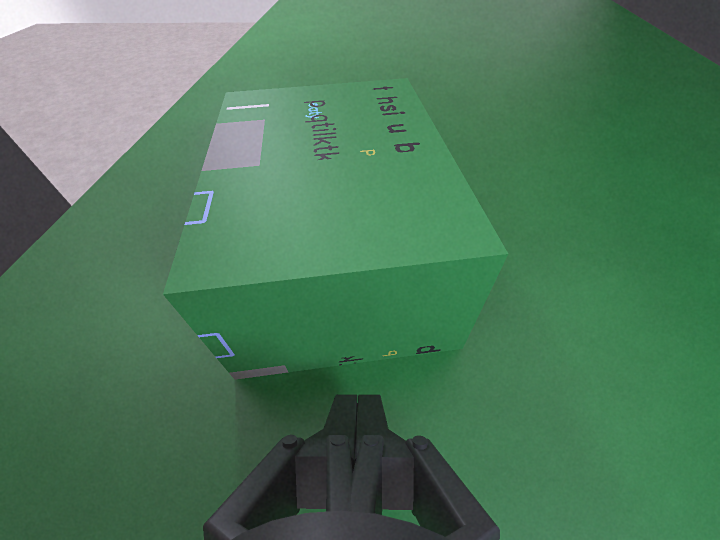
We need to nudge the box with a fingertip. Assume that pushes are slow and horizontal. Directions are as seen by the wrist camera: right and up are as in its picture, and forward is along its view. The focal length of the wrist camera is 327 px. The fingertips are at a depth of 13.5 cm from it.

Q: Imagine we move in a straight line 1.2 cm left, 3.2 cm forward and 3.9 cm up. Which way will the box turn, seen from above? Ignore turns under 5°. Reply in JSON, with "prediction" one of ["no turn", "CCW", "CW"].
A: {"prediction": "no turn"}

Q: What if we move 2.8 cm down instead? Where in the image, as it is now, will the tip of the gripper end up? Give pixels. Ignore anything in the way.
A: (358, 481)

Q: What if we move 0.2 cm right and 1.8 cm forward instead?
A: (362, 397)

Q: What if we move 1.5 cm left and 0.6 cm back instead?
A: (321, 422)

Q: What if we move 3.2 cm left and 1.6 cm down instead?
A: (280, 452)
